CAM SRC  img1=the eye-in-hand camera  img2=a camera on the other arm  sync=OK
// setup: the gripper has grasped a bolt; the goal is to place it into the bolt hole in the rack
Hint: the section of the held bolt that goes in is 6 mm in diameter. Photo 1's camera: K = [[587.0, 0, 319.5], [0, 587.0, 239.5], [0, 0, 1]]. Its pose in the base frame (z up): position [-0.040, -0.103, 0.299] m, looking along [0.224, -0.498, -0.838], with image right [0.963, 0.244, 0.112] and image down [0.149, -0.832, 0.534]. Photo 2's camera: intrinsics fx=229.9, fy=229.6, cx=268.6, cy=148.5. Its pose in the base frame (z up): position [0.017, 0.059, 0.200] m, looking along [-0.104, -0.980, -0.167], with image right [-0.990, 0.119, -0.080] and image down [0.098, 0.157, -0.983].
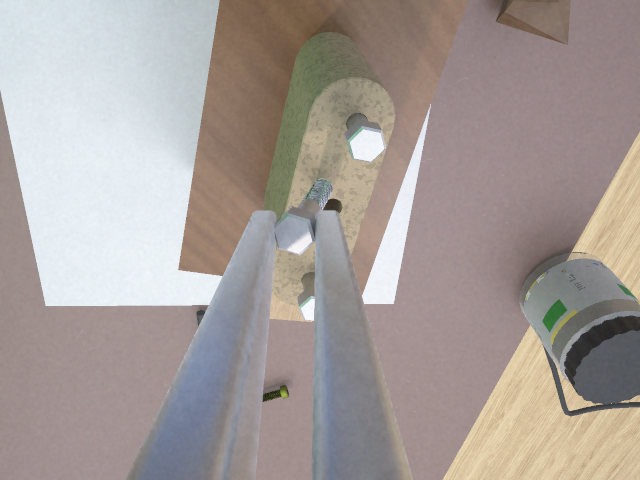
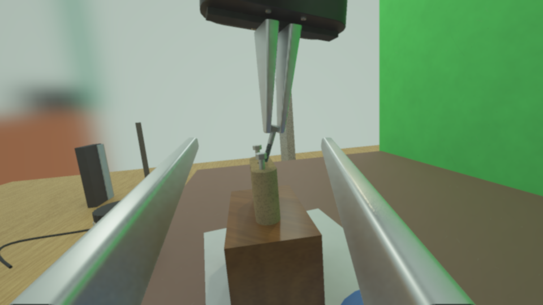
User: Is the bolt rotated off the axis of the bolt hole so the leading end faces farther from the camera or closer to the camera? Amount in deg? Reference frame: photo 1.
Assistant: farther, 15°
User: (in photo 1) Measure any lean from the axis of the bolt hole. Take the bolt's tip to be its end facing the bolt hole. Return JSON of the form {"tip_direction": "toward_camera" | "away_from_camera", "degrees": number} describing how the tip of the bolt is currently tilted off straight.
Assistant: {"tip_direction": "away_from_camera", "degrees": 15}
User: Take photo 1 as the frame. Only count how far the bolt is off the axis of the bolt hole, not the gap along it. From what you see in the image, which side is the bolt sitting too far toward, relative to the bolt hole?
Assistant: The left
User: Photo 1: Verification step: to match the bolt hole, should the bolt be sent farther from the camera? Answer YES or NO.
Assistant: YES
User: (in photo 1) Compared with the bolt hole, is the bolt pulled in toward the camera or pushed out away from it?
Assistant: Pulled in
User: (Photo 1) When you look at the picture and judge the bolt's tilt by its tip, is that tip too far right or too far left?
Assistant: The tip is too far right.
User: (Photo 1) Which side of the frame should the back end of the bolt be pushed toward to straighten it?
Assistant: Right
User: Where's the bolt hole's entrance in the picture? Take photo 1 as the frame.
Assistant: (332, 207)
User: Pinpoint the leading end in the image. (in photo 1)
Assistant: (323, 188)
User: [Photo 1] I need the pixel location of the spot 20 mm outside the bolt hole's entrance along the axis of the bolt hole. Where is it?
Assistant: (341, 243)
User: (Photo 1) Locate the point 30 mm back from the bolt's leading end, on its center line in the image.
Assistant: (301, 221)
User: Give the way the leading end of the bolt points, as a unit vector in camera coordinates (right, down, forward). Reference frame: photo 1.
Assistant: [0.18, -0.36, 0.92]
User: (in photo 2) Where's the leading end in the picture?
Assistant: (265, 161)
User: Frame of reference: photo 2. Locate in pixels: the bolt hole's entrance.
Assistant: (260, 162)
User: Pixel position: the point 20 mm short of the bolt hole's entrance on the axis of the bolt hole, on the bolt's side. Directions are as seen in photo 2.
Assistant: (258, 144)
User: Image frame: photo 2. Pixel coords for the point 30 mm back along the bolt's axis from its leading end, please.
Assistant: (272, 134)
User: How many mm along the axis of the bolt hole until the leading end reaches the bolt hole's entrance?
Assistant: 3 mm
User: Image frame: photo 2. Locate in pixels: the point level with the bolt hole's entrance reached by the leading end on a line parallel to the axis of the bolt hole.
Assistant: (265, 163)
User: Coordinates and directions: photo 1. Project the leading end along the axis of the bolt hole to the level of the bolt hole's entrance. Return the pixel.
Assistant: (322, 184)
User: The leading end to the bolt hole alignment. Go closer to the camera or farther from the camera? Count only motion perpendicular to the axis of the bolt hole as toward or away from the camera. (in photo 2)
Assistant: farther
